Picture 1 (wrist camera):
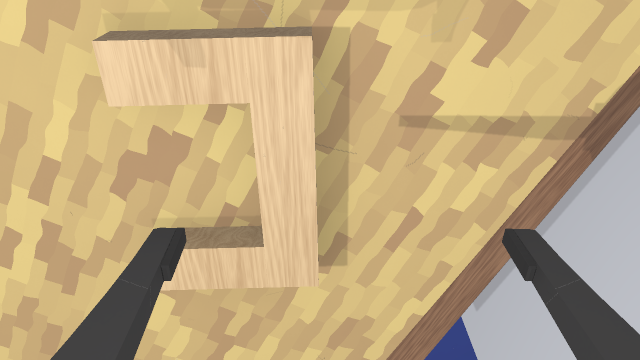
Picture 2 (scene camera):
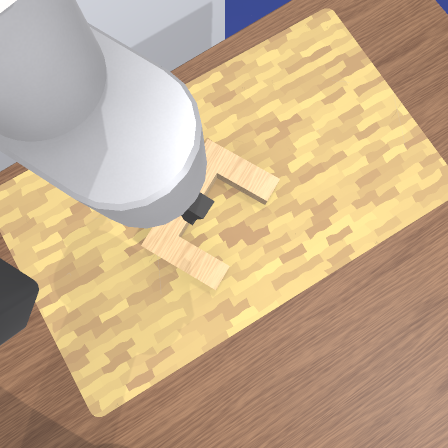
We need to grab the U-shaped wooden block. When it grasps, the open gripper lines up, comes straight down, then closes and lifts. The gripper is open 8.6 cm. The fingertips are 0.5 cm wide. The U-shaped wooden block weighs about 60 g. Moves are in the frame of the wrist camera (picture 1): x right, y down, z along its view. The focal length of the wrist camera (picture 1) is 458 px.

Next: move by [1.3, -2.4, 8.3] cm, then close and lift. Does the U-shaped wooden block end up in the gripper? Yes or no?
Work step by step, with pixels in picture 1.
Open fingertips: [269, 159] and [458, 160]
Their height above the table: 0.4 cm
Way in: a finger hits the U-shaped wooden block at [263, 176].
Answer: No

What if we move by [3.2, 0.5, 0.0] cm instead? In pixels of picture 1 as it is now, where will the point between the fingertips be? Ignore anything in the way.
[465, 251]

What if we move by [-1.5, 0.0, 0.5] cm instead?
[291, 231]
